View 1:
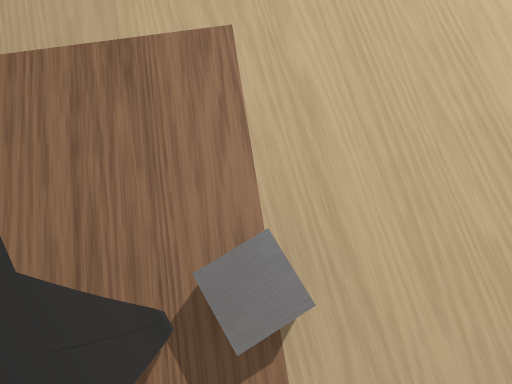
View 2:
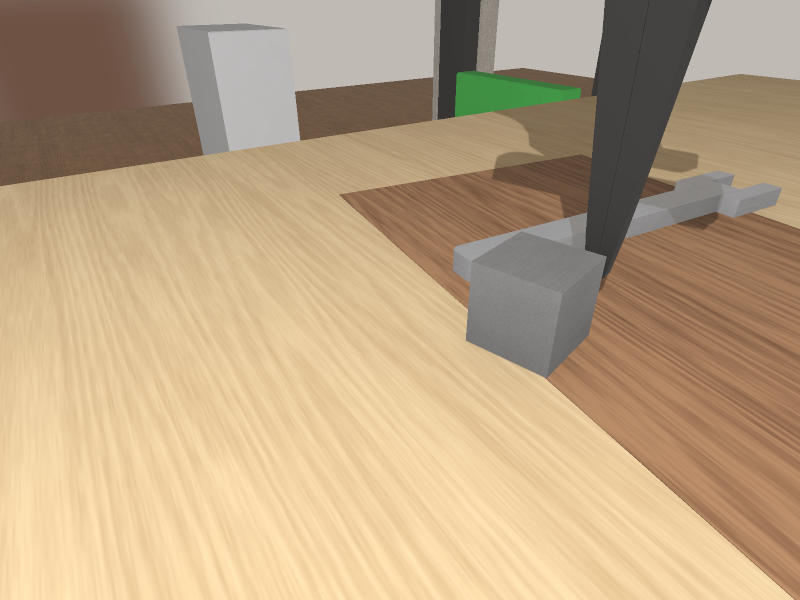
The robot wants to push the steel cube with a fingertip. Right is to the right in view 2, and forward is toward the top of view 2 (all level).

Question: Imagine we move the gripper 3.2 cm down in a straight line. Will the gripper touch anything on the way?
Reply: Yes
